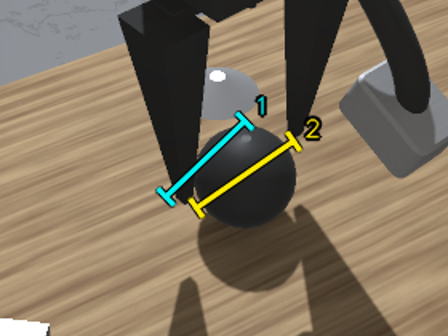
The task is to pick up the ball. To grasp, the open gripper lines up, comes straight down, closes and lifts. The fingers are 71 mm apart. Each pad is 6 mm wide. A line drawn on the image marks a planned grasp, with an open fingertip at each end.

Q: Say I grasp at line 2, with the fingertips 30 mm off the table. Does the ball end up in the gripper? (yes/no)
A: yes
